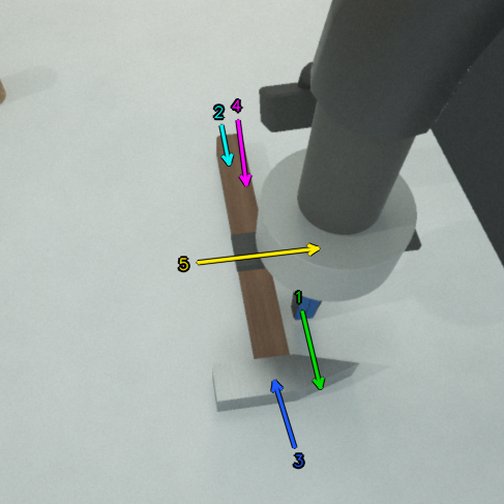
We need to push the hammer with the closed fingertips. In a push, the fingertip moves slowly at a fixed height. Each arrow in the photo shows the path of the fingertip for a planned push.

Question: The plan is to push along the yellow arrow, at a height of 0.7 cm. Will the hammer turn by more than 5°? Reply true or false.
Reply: true
